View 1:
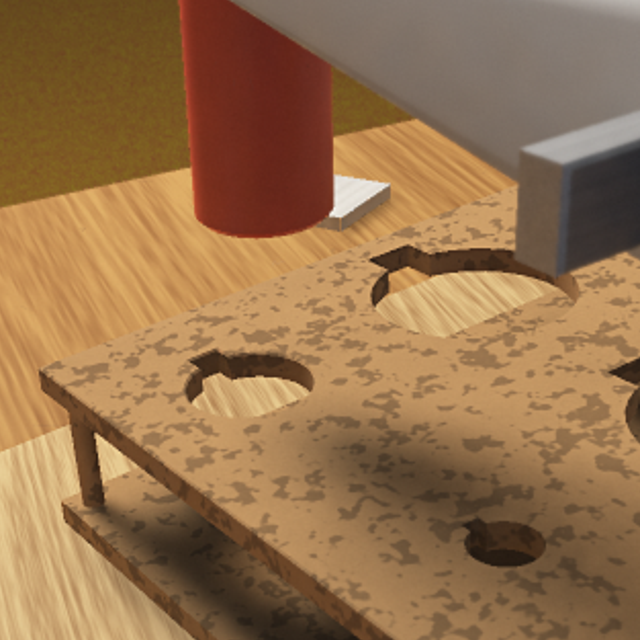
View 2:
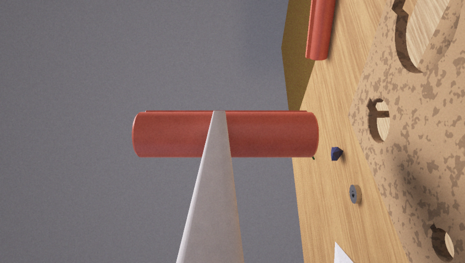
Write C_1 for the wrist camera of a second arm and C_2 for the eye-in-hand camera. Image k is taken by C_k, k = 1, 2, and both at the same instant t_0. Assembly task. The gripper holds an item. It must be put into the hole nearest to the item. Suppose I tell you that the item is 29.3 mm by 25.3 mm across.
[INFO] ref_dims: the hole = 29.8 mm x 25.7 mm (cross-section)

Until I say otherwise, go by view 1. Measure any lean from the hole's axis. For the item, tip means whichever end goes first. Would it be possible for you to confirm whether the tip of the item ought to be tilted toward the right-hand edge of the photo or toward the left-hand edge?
It ought to be tilted toward the right-hand edge.
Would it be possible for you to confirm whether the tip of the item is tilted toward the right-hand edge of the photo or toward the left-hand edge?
It is tilted toward the left-hand edge.
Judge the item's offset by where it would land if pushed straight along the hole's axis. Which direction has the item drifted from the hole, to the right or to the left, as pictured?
It has drifted to the right.
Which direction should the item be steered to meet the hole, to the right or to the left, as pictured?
It should be steered to the left.
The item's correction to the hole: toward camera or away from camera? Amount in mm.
Away from camera, 8.3 mm.
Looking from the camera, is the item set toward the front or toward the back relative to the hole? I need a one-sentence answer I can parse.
It is set toward the front.
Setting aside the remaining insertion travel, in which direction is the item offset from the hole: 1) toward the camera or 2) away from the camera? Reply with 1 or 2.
1
